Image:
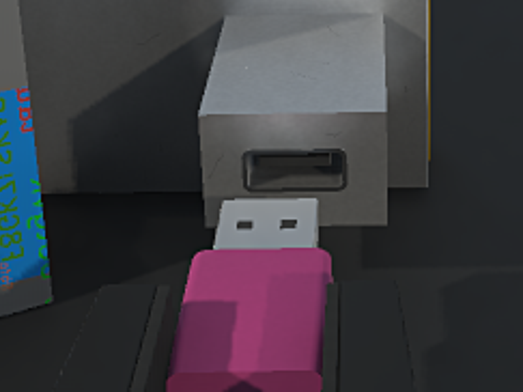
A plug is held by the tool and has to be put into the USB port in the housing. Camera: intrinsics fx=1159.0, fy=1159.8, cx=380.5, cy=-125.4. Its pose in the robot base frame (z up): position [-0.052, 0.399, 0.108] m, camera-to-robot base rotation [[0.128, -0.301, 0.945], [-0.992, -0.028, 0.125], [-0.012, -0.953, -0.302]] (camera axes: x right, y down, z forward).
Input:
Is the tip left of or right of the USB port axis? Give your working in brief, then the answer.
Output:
Tip at (271, 213), USB port at (294, 170)
Gap along the axis ≈ 8.5 mm
Pushed straight in, it lands at (276, 176)
Its miss has a component of 17.8 px left
Scale that way ≈ 7.51 px/mm
Offset = 17.8 / 7.51 = 2.4 mm
=> left

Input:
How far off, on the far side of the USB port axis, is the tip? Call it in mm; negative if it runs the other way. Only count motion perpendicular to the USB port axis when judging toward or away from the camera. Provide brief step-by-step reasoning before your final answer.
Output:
Tip at (271, 213), USB port at (294, 170)
Gap along the axis ≈ 8.5 mm
Pushed straight in, it lands at (276, 176)
Its miss has a component of 7.8 px farther from the camera
Scale that way ≈ 6.57 px/mm
Offset = 7.8 / 6.57 = 1.2 mm
=> 1.2

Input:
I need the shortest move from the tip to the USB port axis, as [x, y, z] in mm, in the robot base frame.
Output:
[0.4, -2.5, 0.8]

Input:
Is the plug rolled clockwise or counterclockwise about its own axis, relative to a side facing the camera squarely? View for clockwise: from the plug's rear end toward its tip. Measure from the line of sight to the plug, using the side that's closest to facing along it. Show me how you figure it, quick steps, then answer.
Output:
Across its tip, its midline runs from (223, 214) to (318, 212)
Square to the camera, that would run from (223, 207) to (318, 219)
So it's rolled about 9° counterclockwise
=> counterclockwise

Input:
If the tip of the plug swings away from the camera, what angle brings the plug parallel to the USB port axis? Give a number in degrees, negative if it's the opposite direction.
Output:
0

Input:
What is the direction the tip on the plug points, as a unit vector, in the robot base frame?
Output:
[0.99, 0.14, 0.00]

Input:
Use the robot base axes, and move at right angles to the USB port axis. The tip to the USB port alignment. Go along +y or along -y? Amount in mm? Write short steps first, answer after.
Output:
Move right ≈ 2.4 mm, along [0.14, -0.98, -0.14]
Move farther from the camera ≈ -1.2 mm, along [-0.02, 0.14, -0.99]
y: 2.4 × -0.98 + -1.2 × 0.14 = -2.5 mm
=> -y, 2.5 mm

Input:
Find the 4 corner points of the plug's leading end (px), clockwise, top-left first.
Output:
(222, 198), (318, 197), (319, 228), (224, 229)

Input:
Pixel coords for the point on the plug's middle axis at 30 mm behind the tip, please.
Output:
(248, 384)

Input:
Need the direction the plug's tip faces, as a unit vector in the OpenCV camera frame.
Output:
[-0.01, -0.30, 0.95]
